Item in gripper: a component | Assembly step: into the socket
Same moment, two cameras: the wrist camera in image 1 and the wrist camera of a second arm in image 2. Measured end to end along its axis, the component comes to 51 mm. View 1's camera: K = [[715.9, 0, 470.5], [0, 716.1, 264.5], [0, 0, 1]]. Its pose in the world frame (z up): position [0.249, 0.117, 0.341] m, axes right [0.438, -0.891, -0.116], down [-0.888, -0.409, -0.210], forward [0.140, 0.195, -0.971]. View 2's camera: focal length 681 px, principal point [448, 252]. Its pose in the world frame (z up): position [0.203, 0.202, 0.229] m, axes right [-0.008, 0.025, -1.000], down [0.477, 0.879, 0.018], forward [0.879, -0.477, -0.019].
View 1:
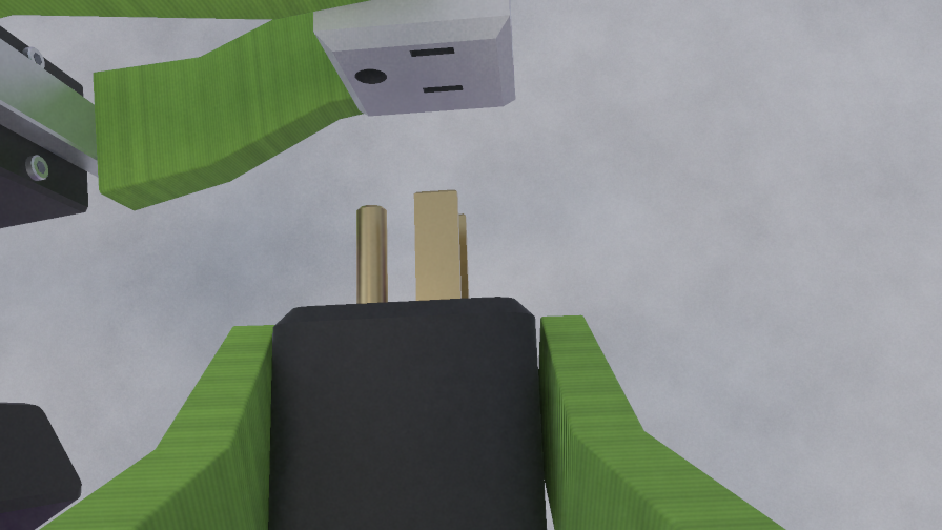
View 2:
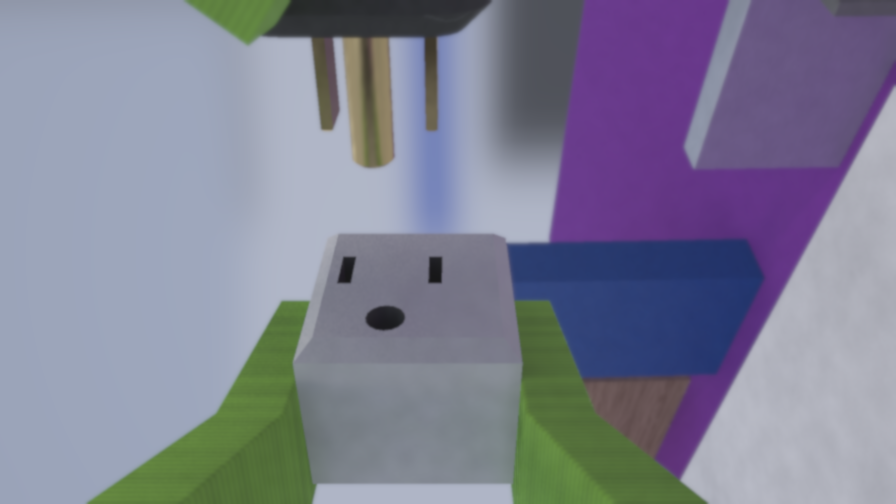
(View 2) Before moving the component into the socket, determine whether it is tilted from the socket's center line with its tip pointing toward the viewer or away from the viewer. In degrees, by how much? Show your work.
If it were straight, the component would be seen about 66° from end-on
It's seen about 66° from end-on
Its rear end leans 66 - 66 = 0°
Answer: 0°
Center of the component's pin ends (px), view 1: [408, 206]
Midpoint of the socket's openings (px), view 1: [406, 73]
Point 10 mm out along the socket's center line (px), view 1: [407, 131]
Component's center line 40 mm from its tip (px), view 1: [413, 473]
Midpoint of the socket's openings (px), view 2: [388, 290]
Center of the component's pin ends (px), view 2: [378, 139]
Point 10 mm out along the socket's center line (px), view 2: [384, 228]
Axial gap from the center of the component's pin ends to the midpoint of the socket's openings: 22.4 mm
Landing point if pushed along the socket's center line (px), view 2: [387, 290]
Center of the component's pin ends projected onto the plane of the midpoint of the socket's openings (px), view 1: [406, 73]
